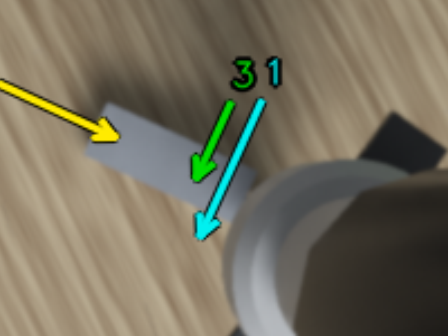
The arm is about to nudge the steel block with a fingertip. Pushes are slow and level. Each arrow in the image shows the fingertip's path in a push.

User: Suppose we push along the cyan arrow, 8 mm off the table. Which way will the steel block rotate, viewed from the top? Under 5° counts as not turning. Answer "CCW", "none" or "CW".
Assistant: CW
